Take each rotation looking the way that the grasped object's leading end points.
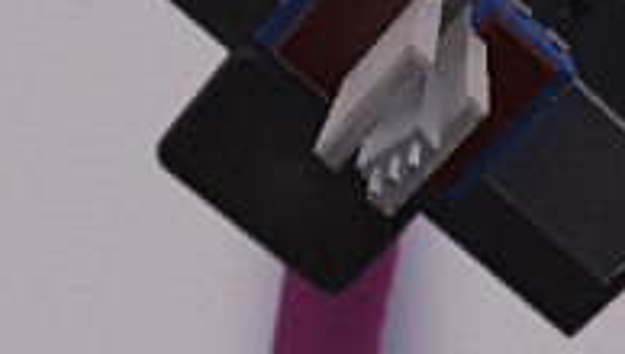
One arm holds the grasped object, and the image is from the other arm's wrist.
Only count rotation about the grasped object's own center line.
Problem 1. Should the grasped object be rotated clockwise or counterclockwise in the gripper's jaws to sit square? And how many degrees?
Clockwise, 13 degrees
